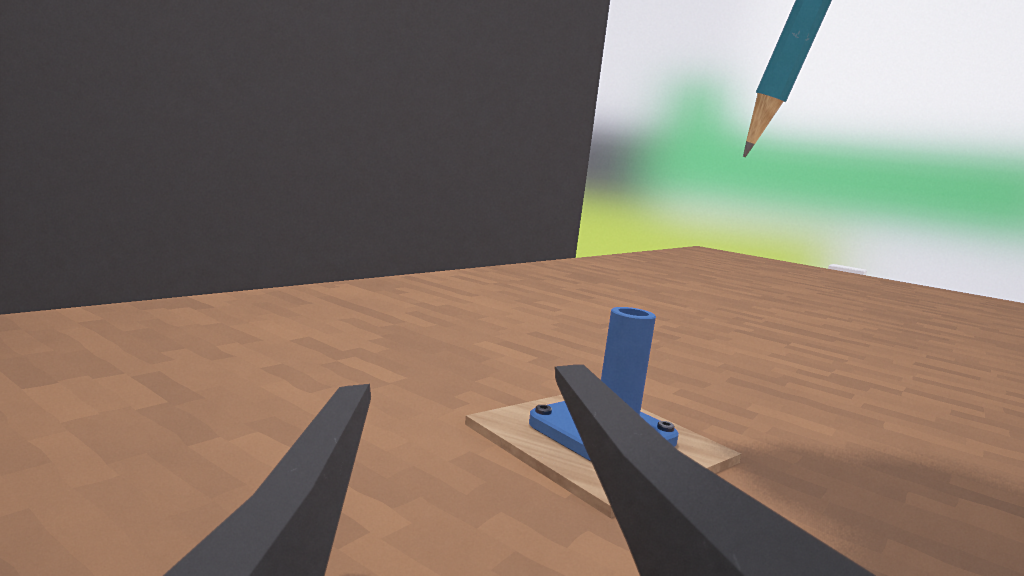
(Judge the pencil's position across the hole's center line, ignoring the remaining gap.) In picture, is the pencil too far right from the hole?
Yes
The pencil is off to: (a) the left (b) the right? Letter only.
b
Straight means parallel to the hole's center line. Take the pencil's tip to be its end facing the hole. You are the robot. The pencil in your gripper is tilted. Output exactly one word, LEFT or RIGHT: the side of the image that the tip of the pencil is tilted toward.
LEFT
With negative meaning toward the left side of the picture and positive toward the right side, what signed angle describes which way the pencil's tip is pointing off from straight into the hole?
-13°
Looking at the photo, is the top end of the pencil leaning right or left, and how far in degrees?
Right, 13°
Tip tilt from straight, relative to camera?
5° away from the camera.
